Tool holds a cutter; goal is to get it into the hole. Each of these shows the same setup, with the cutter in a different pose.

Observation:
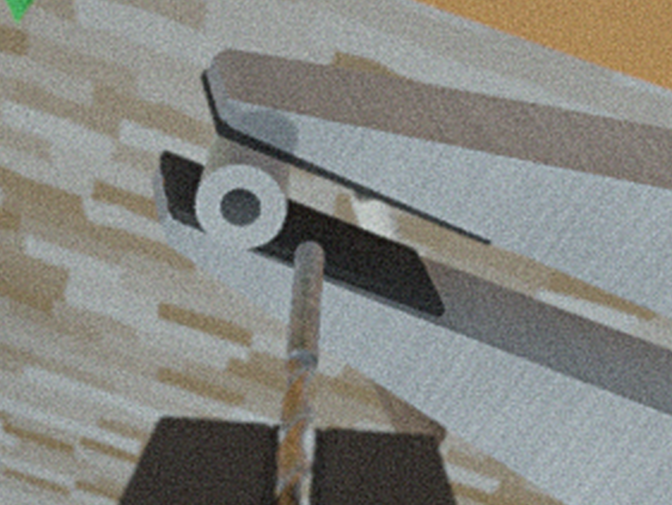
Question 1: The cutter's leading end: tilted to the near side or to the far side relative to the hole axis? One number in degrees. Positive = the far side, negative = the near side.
0

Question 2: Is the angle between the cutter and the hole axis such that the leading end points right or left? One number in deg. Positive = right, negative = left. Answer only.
0

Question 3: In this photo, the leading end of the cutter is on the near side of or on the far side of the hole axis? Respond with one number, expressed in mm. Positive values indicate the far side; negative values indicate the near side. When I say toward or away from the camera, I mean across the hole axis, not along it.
2.5

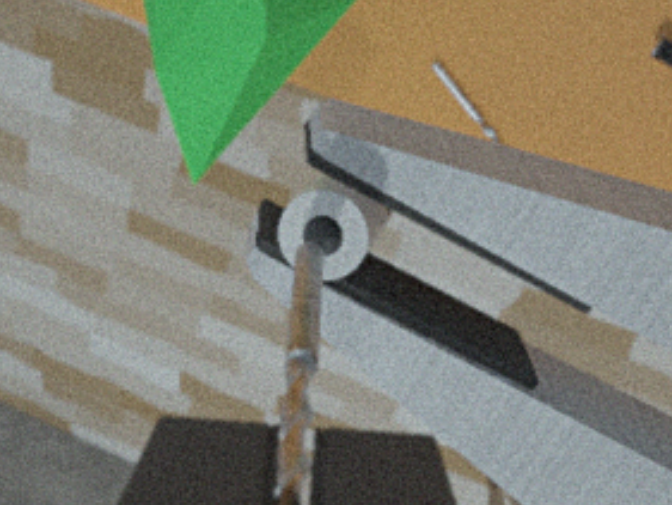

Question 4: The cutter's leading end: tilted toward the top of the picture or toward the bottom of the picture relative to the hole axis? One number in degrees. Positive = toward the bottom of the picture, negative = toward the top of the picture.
-11

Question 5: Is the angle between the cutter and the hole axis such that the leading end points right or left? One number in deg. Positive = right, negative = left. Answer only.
-10

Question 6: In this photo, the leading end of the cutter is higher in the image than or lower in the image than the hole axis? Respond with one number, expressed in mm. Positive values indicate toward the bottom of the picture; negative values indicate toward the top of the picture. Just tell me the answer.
1.8

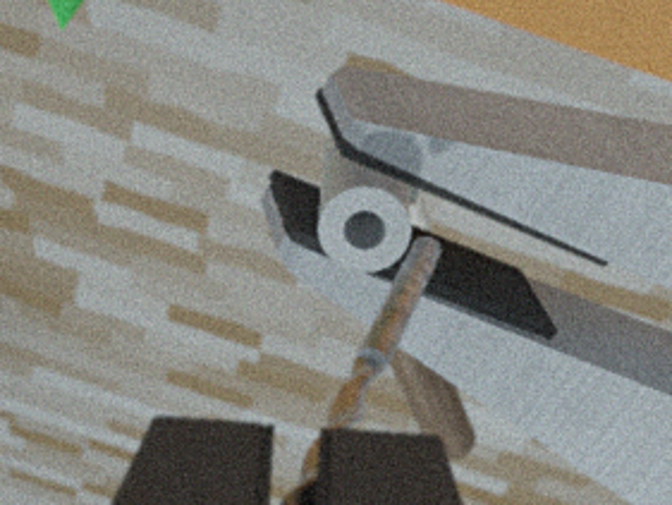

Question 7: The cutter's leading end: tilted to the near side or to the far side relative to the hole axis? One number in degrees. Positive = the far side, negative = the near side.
-1

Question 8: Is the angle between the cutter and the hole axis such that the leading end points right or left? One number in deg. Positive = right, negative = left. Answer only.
15

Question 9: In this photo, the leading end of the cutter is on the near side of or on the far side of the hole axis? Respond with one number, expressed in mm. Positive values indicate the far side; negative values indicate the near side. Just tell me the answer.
1.9
